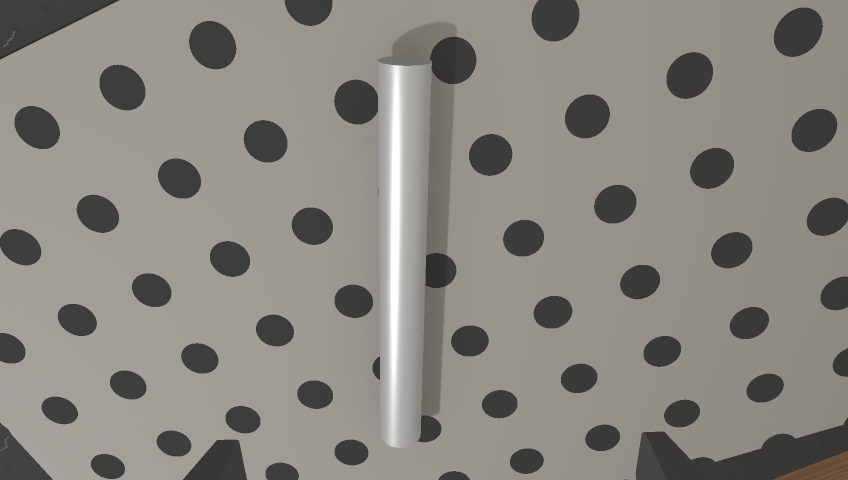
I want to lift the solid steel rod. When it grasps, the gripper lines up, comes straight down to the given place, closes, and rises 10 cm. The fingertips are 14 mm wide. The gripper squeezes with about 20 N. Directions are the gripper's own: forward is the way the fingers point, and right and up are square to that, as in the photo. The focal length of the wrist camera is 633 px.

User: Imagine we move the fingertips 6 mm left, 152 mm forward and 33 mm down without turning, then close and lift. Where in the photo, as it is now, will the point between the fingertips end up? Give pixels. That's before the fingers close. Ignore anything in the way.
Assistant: (422, 259)

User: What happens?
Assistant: It's held firmly, and lifts cleanly.

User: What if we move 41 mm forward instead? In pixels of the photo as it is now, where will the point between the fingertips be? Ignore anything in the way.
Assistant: (437, 340)

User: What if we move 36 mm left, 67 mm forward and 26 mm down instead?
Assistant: (325, 365)

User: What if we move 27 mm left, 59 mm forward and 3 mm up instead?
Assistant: (343, 296)

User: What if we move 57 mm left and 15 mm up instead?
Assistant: (149, 406)

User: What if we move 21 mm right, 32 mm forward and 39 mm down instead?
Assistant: (515, 476)

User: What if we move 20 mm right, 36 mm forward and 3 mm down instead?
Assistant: (515, 360)
